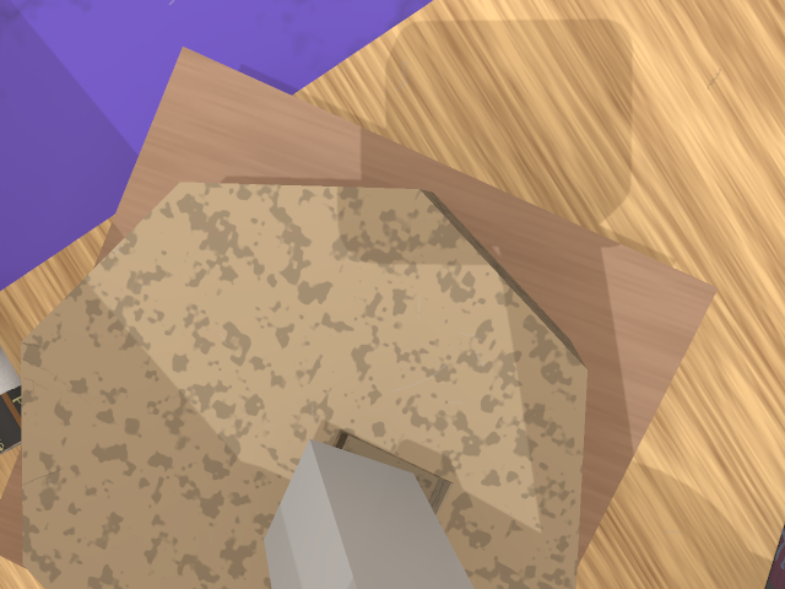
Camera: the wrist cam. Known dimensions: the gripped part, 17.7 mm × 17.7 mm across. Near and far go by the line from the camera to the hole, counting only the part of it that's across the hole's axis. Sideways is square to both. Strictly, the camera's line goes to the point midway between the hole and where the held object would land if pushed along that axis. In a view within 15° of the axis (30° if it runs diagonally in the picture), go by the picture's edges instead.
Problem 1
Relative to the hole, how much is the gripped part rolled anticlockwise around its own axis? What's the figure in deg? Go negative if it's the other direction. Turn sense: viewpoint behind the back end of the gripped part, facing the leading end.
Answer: 0
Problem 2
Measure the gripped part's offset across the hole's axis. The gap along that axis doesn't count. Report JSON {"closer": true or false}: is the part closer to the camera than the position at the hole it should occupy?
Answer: {"closer": true}
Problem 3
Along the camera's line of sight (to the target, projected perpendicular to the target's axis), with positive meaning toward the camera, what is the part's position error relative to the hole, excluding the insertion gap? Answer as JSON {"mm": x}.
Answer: {"mm": 1.6}
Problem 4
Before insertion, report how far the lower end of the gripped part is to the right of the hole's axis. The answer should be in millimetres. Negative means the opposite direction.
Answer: -5.3
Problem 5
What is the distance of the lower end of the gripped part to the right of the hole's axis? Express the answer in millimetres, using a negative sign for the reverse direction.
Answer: -5.3
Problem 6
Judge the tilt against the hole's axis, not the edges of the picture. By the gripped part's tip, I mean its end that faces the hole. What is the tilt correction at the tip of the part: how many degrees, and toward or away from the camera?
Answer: 2° away from the camera
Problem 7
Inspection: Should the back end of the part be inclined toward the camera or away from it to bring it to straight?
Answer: The back end should be inclined 2° toward the camera.
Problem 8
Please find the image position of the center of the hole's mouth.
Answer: (371, 510)
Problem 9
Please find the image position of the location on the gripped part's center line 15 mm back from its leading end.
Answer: (355, 555)
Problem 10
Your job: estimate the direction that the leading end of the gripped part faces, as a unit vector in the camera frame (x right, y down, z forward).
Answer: [-0.22, -0.27, 0.94]
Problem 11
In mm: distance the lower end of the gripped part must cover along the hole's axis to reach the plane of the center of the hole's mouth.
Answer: 7.7 mm
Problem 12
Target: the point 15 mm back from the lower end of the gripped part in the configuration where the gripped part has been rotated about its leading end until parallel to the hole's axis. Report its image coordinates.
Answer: (320, 538)
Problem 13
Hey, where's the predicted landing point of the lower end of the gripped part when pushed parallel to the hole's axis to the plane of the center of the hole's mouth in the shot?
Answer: (346, 488)
